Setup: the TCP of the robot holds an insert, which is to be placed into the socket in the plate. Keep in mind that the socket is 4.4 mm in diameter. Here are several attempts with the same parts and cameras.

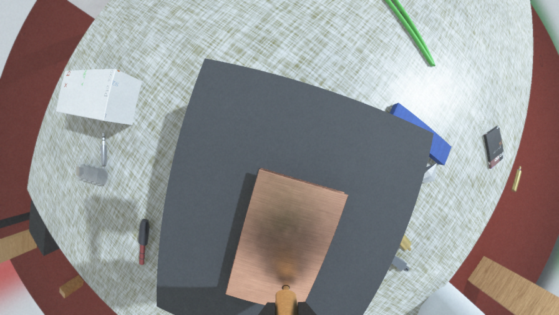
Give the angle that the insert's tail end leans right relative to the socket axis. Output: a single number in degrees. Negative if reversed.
0

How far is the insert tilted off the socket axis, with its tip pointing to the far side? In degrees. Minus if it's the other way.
0

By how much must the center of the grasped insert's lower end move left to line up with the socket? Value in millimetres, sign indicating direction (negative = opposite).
0.0
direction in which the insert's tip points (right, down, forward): [0.00, -0.03, 1.00]

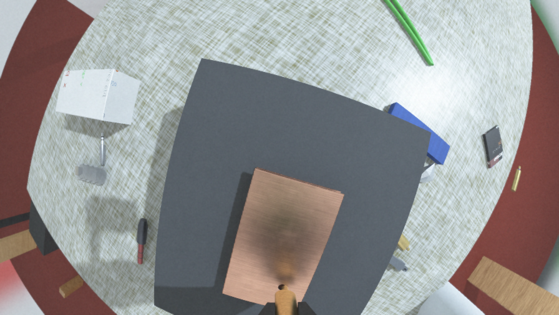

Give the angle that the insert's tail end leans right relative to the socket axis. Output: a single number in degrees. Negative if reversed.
1

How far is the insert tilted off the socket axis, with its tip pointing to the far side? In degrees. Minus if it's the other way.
-1

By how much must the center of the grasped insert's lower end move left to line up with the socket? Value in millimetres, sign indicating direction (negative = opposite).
1.6
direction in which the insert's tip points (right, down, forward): [-0.03, -0.04, 1.00]

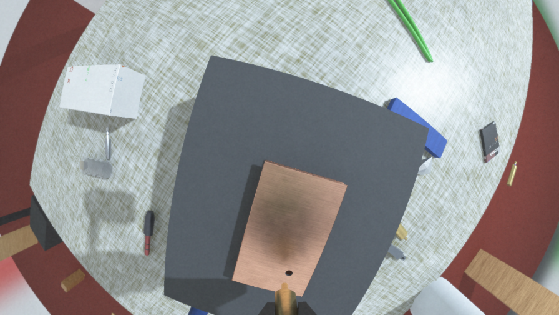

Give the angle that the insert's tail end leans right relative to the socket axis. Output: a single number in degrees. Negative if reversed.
1

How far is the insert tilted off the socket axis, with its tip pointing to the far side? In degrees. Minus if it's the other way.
-8

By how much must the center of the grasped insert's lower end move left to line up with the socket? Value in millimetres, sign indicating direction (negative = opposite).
-2.9
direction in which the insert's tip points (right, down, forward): [-0.03, -0.22, 0.98]

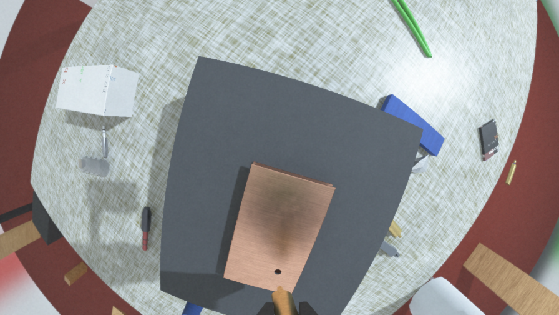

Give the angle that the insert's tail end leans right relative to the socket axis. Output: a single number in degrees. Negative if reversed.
8

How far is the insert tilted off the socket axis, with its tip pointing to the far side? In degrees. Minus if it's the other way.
6

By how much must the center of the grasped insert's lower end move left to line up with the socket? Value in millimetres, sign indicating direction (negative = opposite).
1.4
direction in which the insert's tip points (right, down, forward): [-0.14, -0.02, 0.99]
